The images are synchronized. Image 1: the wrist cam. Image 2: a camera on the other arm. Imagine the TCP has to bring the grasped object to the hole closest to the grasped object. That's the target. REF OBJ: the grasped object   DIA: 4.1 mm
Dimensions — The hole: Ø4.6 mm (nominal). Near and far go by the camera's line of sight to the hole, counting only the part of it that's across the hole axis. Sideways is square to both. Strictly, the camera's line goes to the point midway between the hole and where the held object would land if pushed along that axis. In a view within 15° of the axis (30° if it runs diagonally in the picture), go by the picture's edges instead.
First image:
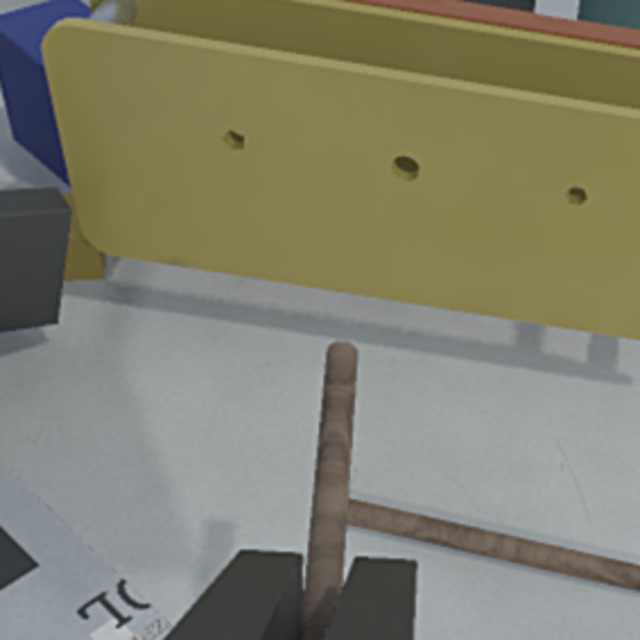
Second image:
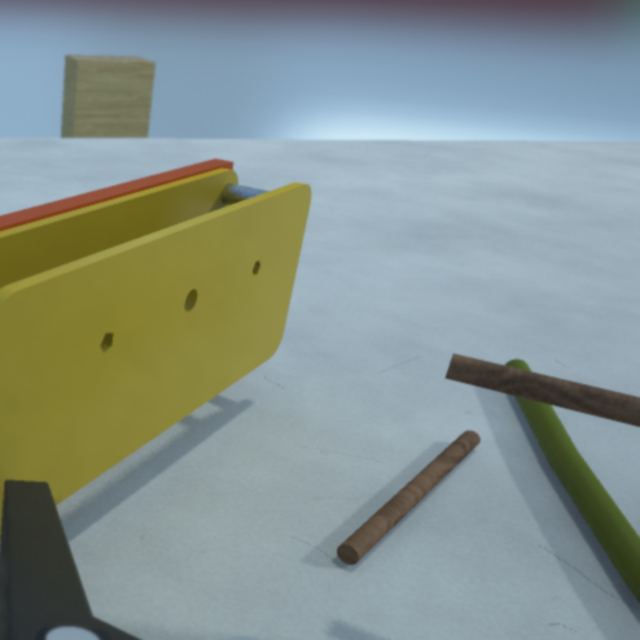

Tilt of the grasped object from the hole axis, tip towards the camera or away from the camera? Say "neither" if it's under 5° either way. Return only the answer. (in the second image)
towards
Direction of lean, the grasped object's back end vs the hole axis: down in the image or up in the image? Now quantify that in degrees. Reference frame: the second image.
up, 3°
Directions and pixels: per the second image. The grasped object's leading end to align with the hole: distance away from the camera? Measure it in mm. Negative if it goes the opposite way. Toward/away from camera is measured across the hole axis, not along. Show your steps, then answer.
The second image: tip at (448, 365), hole at (191, 300)
The first image: tip at (342, 352), hole at (405, 168)
Let g be the gap along the axis, d the offset away from the second image's camera, and s the offset downward in the second image
s ≈ -2.0 mm
In the second image it looks 40.5 mm out along the axis: 0.9 g + 0.43 d = 40.5
In the first image it looks -0.2 mm across the axis (right is positive): 0.99 d - 0.16 s = -0.2
Solving: g = 45.3 mm, d = -0.5 mm
Answer: +0.5
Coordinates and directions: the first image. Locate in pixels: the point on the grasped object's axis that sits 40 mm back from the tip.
(320, 622)
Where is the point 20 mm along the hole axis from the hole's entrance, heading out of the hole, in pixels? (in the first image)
(379, 245)
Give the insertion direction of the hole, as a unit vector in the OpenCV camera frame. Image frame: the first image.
[0.11, -0.72, 0.69]
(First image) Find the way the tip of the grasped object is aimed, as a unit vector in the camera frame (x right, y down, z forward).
[-0.06, -0.74, 0.67]
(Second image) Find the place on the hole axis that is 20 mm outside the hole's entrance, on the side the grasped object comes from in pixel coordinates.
(291, 331)
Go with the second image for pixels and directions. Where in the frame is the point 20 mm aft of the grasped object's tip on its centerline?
(602, 403)
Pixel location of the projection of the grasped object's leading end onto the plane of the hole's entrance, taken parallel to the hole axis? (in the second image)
(193, 290)
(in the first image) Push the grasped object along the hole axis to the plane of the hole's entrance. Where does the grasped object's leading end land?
(407, 157)
